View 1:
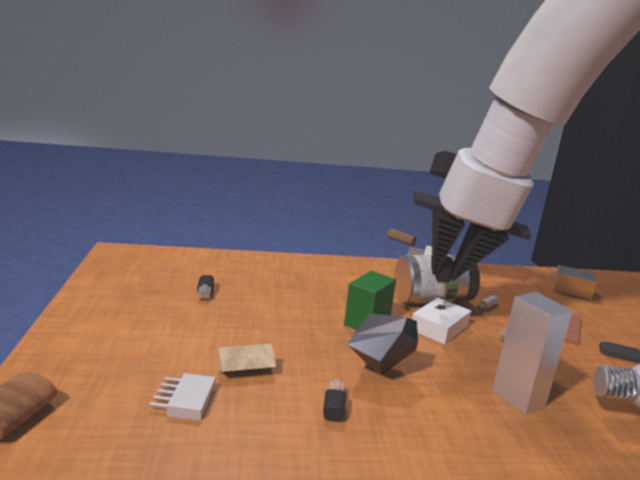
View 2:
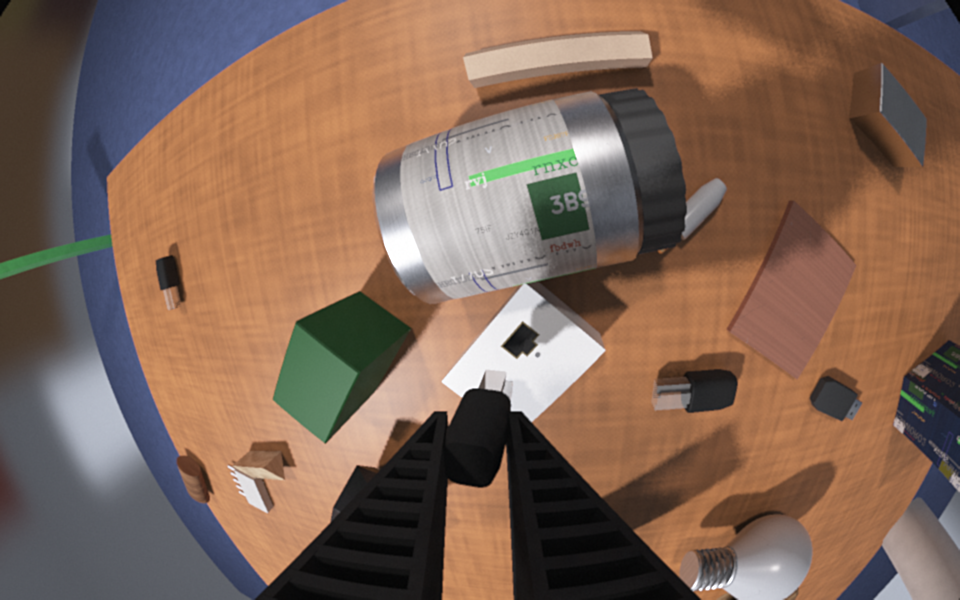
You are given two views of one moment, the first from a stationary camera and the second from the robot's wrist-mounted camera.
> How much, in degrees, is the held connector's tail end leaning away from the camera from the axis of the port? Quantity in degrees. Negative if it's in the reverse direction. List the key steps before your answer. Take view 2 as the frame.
Tip at [495, 385]
30 mm back along its center line: [475, 446]
If it were straight, that would be at [475, 442]
The difference has a component of 3.8 px away from the camera
At about 3.03 px/mm, that's 3.8 / 3.03 = 1.3 mm
Its tail end leans asin(1.3 / 30) = 2° that way, so its tip points towards the camera
=> 2
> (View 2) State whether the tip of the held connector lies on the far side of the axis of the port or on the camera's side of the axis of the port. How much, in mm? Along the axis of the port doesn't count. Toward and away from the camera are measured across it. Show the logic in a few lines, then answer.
View 2: tip at [495, 385], port at [519, 340]
View 1: tip at [439, 292], port at [440, 307]
Let g be the gap along the axis, d the offset away from view 2's camera, and s the offset to the right in view 2
s ≈ -3.2 mm
In view 2 it looks 16.0 mm out along the axis: 0.37 g + 0.93 d + 0.03 s = 16.0
In view 1 it looks 14.0 mm out along the axis: 0.9 g - 0.43 d = 14.0
Solving: g = 20.0 mm, d = 9.3 mm
=> 9.3 mm to the far side
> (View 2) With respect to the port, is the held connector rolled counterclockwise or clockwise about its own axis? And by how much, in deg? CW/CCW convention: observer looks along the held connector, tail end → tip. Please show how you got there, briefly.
Across its tip, its midline runs from [482, 384] to [509, 387]
Matched to the port, that would run from [484, 377] to [506, 393]
So it's rolled about 36° counterclockwise
=> 36° counterclockwise
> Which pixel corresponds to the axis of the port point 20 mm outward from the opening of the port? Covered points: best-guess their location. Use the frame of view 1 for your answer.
[443, 289]
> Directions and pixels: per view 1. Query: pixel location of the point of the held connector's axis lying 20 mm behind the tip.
[443, 274]
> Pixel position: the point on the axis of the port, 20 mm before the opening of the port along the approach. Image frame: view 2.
[513, 363]
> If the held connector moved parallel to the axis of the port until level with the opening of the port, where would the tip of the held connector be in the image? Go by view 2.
[504, 360]
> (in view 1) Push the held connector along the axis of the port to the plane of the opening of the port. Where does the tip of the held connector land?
[436, 310]
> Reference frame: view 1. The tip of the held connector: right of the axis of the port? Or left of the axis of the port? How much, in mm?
3.2 mm left
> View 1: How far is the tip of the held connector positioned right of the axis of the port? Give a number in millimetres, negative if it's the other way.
-3.2
